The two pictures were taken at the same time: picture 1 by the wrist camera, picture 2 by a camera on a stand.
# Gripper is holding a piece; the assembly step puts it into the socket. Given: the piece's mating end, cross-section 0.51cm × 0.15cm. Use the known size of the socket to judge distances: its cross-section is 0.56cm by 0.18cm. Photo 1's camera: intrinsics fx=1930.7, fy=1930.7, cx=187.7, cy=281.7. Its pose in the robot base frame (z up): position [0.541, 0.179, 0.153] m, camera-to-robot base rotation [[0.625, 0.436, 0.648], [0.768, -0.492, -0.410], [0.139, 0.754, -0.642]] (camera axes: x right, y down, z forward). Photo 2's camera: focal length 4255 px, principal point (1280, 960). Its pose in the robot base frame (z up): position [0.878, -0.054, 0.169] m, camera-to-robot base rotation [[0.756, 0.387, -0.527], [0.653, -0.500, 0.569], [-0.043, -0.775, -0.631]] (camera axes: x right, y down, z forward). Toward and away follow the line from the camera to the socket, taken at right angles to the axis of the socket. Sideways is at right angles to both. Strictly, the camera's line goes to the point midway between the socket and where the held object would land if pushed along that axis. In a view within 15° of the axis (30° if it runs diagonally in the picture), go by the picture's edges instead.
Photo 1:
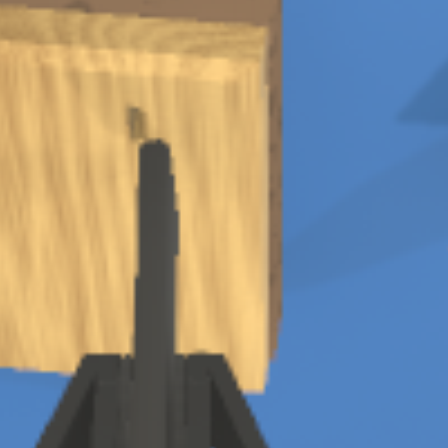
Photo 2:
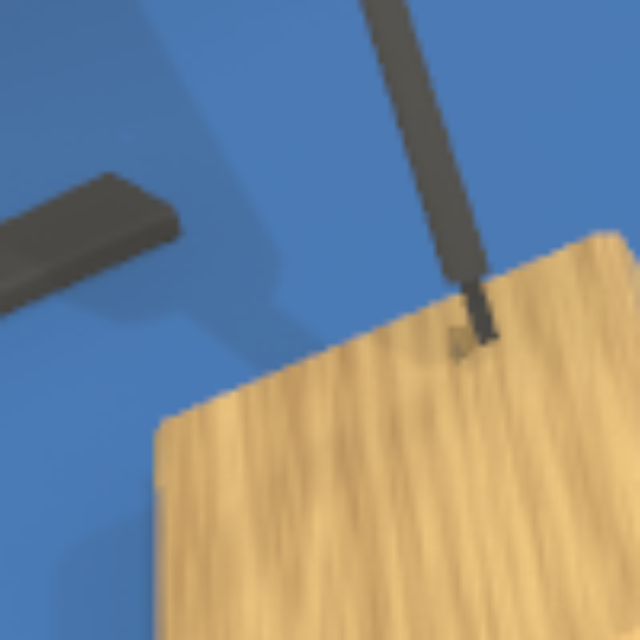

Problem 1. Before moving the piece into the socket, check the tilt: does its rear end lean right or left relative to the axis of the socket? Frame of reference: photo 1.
right
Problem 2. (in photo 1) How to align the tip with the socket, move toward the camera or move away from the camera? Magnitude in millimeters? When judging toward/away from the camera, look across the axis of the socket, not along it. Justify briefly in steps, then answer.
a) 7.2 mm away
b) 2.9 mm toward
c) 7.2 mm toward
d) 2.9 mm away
Photo 1: tip at (159, 159), socket at (137, 123)
Photo 2: tip at (487, 336), socket at (462, 341)
Let g be the gap along the axis, d the offset away from photo 1's camera, and s the offset to the right in photo 1
s ≈ 3.0 mm
In photo 1 it looks 3.0 mm out along the axis: 0.73 g + 0.69 d - 0.01 s = 3.0
In photo 2 it looks -0.5 mm out along the axis: 0.88 g - 0.43 d - 0.18 s = -0.5
Solving: g = 1.4 mm, d = 2.9 mm
Final answer: b
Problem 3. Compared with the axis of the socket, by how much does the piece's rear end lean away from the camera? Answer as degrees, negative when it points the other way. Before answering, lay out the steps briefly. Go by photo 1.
If it were straight, the piece would be seen about 47° from end-on
It's seen about 29° from end-on
Its rear end leans 47 - 29 = 18° toward the camera, so its tip points away from the camera
Final answer: -18
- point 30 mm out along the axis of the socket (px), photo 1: (81, 355)
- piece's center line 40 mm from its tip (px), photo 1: (154, 391)
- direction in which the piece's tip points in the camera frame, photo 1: [0.00, -0.55, 0.84]
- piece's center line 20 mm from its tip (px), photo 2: (401, 60)
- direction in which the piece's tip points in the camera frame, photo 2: [0.22, 0.89, 0.40]
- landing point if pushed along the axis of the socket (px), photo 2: (496, 352)
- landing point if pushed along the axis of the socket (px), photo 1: (161, 149)
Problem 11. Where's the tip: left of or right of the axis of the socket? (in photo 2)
right
